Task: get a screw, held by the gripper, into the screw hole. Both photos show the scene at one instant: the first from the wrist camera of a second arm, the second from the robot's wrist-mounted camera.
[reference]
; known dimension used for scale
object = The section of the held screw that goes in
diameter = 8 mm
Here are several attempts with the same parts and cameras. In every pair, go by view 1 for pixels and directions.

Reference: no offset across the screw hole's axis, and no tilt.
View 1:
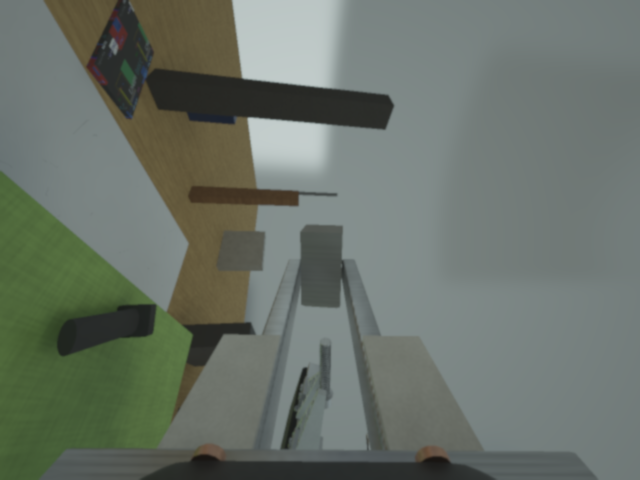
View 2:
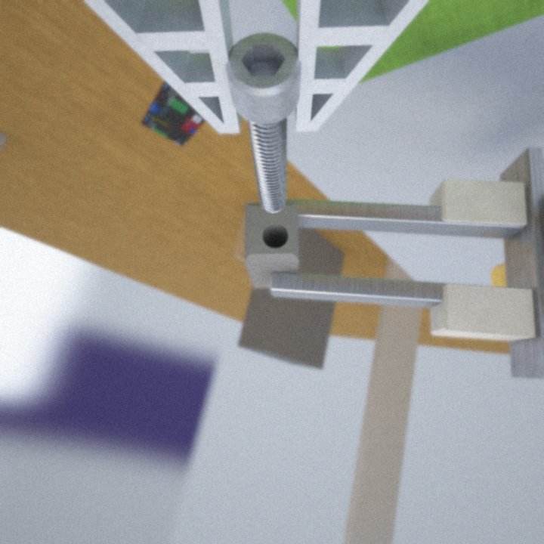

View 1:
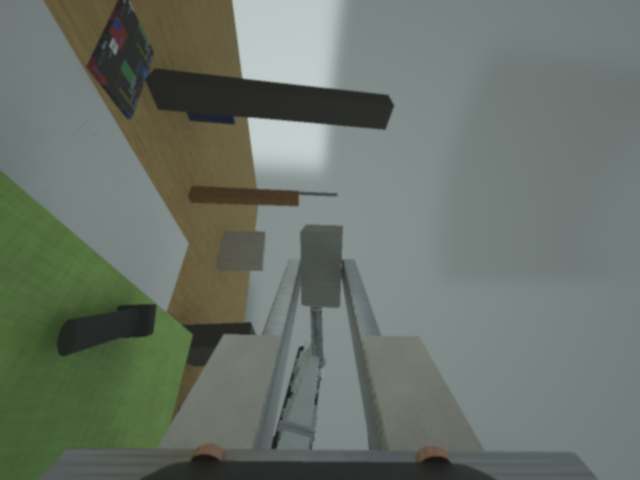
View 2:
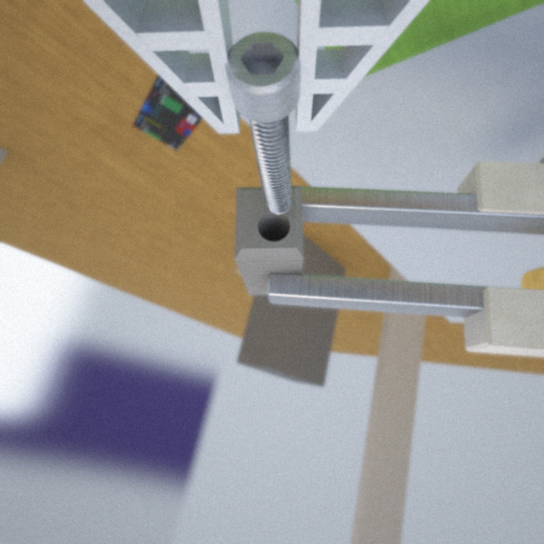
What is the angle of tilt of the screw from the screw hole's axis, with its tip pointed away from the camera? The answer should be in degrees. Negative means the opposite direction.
-2
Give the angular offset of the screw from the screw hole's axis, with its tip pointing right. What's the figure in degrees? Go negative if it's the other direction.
-2
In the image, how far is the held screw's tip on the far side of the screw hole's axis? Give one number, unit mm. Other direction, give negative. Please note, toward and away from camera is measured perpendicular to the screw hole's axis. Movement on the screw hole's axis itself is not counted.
-1
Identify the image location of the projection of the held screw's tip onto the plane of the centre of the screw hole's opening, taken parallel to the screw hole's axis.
x=316, y=302

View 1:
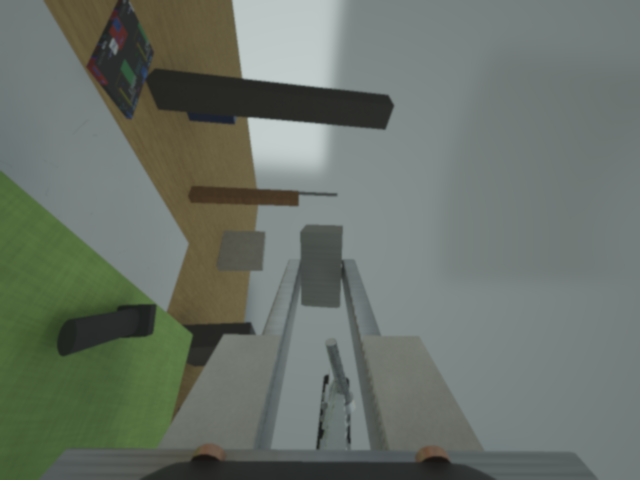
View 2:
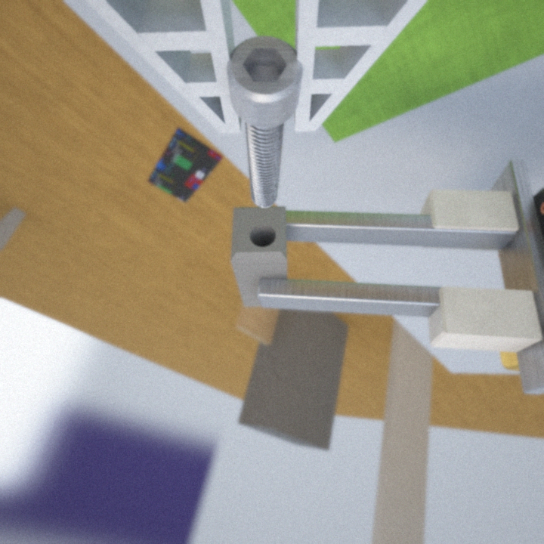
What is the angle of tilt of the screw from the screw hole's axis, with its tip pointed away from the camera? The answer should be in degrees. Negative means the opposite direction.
5
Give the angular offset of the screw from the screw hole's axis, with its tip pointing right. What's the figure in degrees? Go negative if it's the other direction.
-14
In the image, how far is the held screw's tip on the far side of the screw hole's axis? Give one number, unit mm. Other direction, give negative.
-2
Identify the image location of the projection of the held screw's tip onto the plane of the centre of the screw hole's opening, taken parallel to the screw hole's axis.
x=331, y=304
